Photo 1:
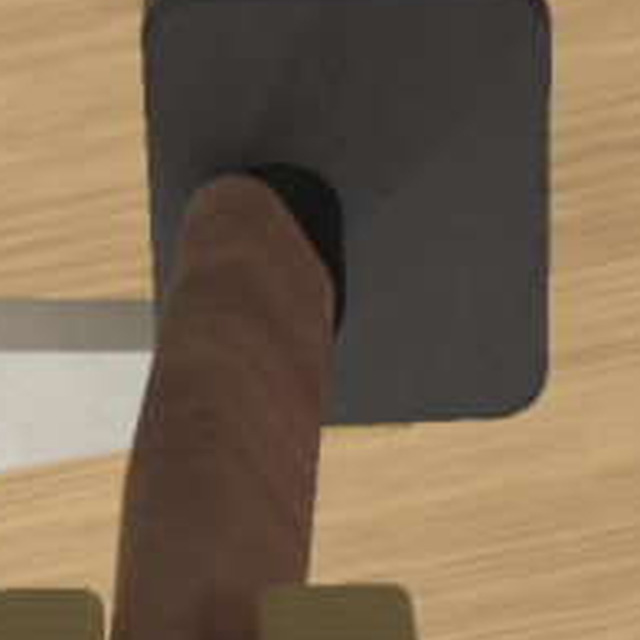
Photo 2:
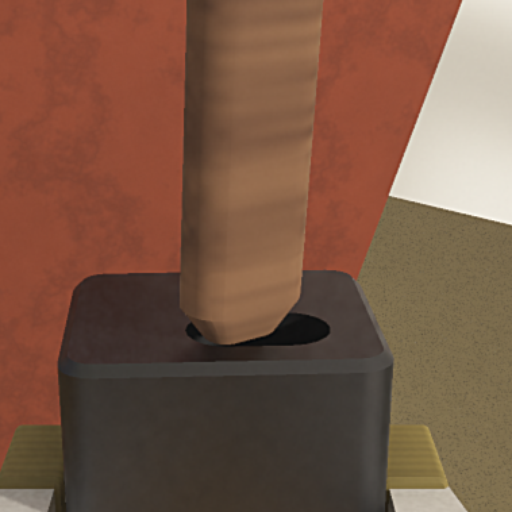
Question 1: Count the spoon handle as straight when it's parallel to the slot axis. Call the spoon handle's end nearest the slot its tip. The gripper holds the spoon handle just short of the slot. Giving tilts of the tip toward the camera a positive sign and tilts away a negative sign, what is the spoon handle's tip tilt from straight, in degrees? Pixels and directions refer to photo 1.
+2°

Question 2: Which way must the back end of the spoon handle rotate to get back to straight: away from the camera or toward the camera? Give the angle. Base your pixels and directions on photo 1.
Toward the camera, 2°

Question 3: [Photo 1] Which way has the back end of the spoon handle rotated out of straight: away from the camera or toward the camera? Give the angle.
Away from the camera, 2°

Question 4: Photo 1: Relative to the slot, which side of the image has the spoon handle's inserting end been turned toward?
Right

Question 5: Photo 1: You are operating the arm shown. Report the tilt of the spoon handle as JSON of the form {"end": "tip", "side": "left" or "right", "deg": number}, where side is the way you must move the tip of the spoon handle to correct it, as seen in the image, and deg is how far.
{"end": "tip", "side": "left", "deg": 5}

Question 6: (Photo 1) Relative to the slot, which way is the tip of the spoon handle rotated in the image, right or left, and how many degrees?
Right, 5 degrees

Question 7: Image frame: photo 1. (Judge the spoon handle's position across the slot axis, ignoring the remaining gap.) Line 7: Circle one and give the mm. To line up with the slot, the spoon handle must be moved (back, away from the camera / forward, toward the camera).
Back, away from the camera, 2.4 mm

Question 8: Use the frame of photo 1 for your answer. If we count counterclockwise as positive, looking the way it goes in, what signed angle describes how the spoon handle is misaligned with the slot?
30°

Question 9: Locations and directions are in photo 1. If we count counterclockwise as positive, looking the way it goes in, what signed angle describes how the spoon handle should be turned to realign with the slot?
-30°

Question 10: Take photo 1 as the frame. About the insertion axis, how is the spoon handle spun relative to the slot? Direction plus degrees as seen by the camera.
CCW 30°

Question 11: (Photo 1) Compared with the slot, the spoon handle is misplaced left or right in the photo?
Left

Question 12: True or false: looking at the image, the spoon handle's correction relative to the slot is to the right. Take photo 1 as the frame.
True

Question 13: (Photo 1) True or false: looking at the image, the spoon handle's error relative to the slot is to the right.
False
